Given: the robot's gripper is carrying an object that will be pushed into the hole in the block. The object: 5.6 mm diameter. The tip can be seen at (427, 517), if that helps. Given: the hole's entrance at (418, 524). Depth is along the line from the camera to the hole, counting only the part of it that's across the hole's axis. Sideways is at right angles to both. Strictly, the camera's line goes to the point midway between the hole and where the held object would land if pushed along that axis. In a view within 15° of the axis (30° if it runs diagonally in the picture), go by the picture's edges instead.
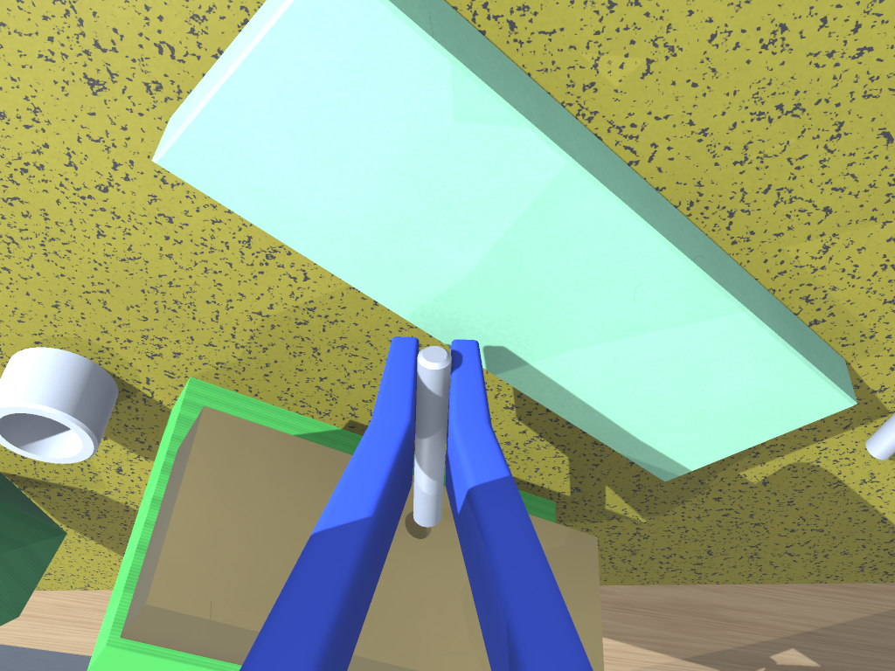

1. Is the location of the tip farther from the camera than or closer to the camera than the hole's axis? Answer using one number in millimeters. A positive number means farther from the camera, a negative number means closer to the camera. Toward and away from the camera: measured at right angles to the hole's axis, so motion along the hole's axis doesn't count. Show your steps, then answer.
Tip at (427, 517), hole at (418, 524)
Gap along the axis ≈ 3.9 mm
Pushed straight in, it lands at (418, 525)
Its miss has a component of 0.2 px closer to the camera
Scale that way ≈ 4.06 px/mm
Offset = 0.2 / 4.06 = 0.0 mm
Final answer: 0.0
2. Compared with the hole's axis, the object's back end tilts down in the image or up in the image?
up
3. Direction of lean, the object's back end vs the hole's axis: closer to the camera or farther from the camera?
closer
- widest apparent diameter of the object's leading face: 20 px
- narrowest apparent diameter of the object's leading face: 17 px
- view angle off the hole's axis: 36 degrees
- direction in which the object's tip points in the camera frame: [-0.05, 0.74, 0.68]
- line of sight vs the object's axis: 36 degrees
